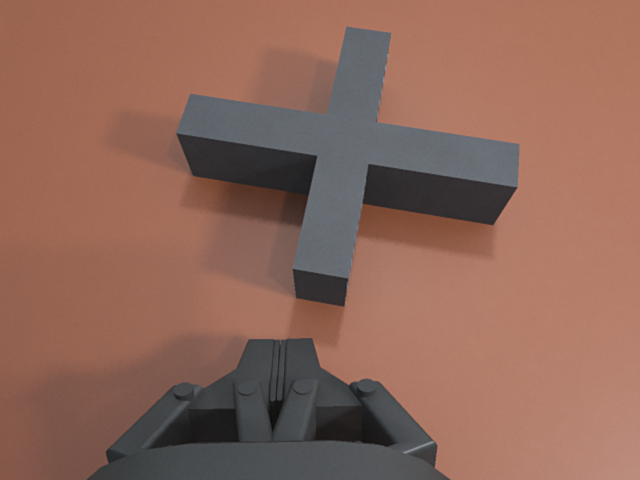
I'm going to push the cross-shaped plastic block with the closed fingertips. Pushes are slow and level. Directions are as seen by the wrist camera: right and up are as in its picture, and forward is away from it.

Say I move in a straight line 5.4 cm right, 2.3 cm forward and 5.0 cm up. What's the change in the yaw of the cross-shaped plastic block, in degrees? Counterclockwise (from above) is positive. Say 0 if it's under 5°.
43
